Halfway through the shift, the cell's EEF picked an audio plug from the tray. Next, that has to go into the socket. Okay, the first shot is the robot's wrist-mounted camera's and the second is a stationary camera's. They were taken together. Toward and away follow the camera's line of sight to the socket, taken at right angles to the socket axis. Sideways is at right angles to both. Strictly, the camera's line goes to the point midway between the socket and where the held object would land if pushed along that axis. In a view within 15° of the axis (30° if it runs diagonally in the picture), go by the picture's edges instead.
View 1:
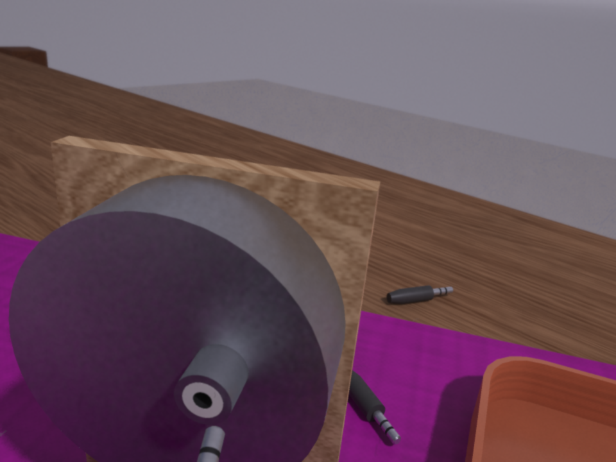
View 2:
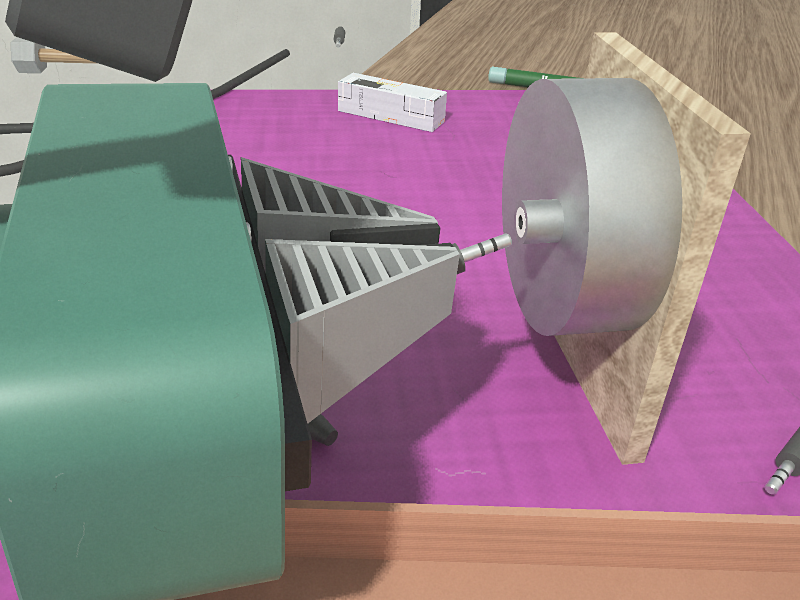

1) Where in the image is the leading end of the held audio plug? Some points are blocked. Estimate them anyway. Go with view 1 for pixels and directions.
[215, 429]
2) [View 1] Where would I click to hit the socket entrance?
[202, 400]
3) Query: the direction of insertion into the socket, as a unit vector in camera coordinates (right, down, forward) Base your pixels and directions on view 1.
[0.21, -0.38, 0.90]
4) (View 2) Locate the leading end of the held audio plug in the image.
[509, 238]
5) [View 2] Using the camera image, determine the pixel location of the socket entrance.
[520, 222]
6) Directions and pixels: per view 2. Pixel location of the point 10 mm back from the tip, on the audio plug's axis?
[474, 252]
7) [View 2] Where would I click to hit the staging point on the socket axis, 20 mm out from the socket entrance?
[445, 225]
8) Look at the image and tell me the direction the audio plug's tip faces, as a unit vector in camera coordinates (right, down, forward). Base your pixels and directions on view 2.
[0.93, -0.34, 0.10]
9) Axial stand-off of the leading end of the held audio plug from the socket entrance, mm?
3.8 mm
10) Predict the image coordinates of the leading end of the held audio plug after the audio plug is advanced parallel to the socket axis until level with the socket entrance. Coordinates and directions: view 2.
[523, 238]
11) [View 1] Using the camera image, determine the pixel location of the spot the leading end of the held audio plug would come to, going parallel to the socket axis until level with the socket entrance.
[223, 415]
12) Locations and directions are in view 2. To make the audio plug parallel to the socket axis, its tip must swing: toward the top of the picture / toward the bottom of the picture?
Down
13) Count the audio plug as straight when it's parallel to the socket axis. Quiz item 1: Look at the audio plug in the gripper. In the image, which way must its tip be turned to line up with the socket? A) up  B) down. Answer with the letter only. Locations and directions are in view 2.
B
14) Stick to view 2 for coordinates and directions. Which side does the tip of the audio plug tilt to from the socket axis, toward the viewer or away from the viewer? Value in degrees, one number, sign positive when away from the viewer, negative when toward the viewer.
-1
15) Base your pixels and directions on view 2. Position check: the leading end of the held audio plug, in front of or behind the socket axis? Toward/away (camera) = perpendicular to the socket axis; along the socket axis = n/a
In front
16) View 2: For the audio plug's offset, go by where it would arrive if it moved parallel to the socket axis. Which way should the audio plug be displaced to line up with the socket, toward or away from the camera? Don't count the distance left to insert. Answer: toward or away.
away
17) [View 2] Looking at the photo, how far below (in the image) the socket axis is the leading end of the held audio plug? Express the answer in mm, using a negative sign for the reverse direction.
4.2
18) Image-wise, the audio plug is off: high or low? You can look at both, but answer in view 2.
Low
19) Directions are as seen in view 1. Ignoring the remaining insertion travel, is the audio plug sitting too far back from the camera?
Yes.
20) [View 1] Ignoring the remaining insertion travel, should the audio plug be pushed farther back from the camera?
No.
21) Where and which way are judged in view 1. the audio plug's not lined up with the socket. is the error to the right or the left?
to the right
